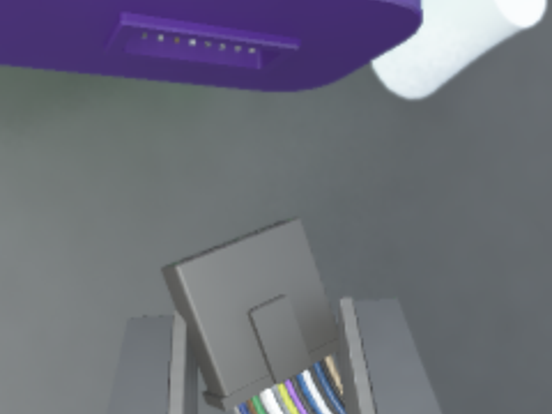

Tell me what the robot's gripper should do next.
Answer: Swing the grasped plug's rear end 17 deg left and 7 deg closer to the camera, pivoting on its leading end. Move the grasped plug 3 mm left and 3 mm closer to the camera. Then slide it straight in.
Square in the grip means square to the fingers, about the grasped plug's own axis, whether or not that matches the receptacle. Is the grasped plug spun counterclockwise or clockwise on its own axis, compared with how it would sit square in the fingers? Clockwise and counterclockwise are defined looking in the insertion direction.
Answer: clockwise
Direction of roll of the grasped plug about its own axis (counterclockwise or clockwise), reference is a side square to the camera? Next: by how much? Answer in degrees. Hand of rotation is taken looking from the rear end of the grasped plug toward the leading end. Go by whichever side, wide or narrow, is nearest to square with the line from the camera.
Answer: clockwise, 25 deg
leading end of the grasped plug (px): [231, 241]
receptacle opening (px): [203, 52]
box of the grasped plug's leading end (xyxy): [158, 215, 301, 268]
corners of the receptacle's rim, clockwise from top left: [133, 31], [282, 52], [261, 69], [121, 52]
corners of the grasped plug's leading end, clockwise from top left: [158, 268], [279, 221], [301, 215], [174, 265]
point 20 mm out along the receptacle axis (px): [211, 182]
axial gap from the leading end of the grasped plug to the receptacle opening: 29 mm
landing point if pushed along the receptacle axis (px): [220, 58]
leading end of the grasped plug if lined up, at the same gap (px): [215, 241]
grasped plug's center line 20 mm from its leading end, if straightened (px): [239, 367]
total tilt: 18 deg
